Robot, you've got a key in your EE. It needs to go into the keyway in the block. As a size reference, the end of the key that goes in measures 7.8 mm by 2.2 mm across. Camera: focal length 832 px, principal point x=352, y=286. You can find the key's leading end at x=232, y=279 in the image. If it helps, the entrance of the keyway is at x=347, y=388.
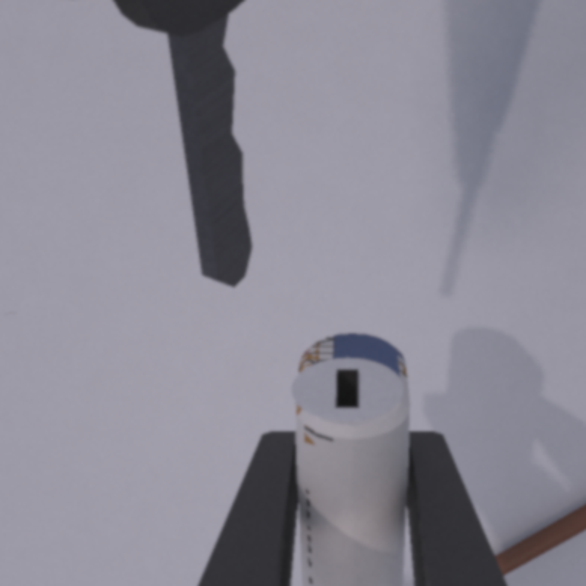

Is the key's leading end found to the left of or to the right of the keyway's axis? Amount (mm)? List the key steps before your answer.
Leading end at x=232, y=279, keyway at x=347, y=388
Gap along the axis ≈ 15.1 mm
Pushed straight in, it lands at x=240, y=389
Its miss has a component of 107.1 px left
Scale that way ≈ 8.13 px/mm
Offset = 107.1 / 8.13 = 13.2 mm
=> 13.2 mm left
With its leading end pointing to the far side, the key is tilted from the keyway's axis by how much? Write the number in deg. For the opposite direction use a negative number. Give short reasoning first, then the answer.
If it were straight, the key would be seen about 64° from end-on
It's seen about 51° from end-on
Its rear end leans 64 - 51 = 13° to the near side, so its leading end points to the far side
=> 13
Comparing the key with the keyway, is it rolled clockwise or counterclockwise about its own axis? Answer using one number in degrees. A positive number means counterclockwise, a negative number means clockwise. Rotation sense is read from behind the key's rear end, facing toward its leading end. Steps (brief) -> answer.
Across its leading end, its midline runs from x=224, y=276 to x=240, y=282
Matched to the keyway, that would run from x=222, y=279 to x=241, y=279
So it's rolled about 27° clockwise
=> -27
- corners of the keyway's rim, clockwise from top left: x=336, y=369, x=358, y=369, x=359, y=408, x=335, y=408
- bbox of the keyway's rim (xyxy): [335, 369, 359, 408]
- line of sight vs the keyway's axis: 56°
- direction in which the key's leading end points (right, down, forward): [0.00, 0.77, 0.64]
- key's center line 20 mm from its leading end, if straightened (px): x=219, y=107
